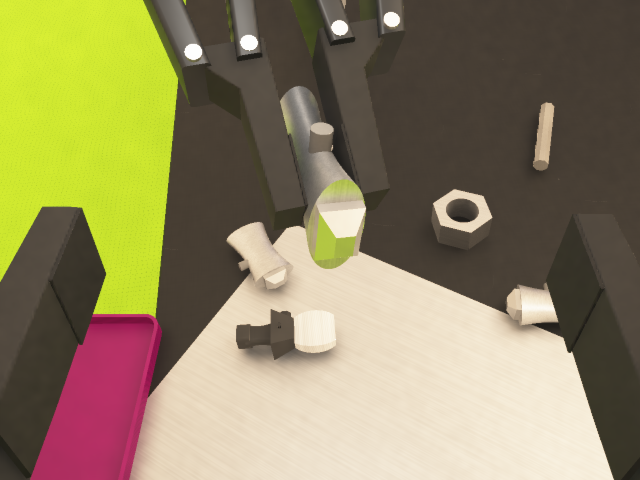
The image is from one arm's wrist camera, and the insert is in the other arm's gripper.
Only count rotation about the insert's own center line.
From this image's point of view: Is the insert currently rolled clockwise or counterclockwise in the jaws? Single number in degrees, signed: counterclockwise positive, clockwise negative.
-7.9

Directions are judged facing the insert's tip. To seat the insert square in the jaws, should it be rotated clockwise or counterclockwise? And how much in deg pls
Counterclockwise, 7.9 degrees

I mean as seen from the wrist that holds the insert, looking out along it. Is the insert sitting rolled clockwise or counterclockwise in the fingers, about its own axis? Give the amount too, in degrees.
Counterclockwise, 7.9 degrees
